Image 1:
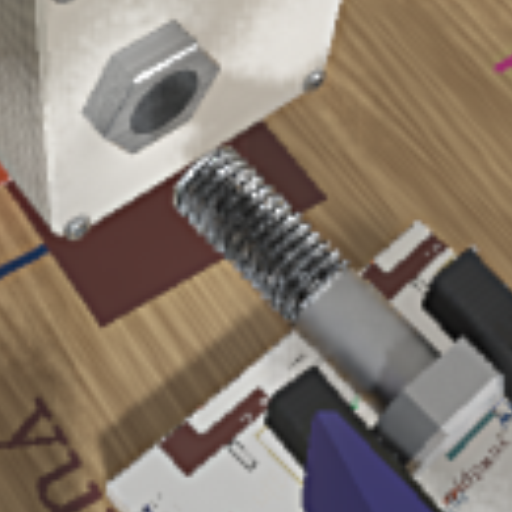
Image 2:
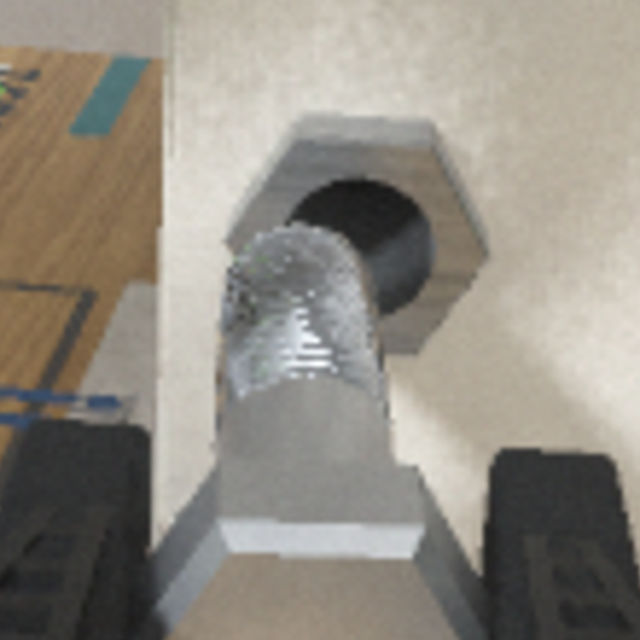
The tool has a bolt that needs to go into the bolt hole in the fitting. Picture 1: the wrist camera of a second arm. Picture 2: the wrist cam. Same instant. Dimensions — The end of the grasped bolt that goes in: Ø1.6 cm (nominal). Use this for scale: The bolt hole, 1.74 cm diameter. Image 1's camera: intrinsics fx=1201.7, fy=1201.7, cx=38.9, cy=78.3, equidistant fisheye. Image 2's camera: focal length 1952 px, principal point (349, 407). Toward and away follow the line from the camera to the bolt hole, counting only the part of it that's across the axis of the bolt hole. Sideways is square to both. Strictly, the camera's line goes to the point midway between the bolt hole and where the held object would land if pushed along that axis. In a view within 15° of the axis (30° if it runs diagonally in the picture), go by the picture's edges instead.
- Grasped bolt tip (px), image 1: (201, 175)
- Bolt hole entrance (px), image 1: (164, 102)
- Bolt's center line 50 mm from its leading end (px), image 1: (386, 361)
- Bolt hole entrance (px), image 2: (357, 250)
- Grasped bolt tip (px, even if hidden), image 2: (298, 293)
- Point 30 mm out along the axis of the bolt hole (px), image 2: (353, 370)
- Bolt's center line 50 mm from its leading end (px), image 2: (307, 550)
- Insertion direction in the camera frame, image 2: [0.02, -0.46, 0.89]
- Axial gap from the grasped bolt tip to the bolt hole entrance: 19.5 mm
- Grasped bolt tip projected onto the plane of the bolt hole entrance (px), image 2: (305, 220)
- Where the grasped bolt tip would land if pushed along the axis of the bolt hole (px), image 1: (140, 107)
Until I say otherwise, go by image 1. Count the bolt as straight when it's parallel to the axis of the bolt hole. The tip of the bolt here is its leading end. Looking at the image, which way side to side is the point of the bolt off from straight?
Left
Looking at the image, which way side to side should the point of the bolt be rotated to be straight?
Right
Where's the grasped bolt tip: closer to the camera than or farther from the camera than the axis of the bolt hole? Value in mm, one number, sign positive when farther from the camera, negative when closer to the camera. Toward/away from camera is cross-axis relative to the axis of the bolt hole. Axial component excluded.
-5.4
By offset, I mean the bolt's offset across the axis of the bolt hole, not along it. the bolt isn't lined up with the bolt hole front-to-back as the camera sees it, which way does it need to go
back, away from the camera
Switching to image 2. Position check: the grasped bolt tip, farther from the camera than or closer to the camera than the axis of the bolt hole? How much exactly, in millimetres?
Closer, 3.2 mm
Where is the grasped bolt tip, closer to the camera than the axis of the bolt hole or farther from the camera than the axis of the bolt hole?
Closer
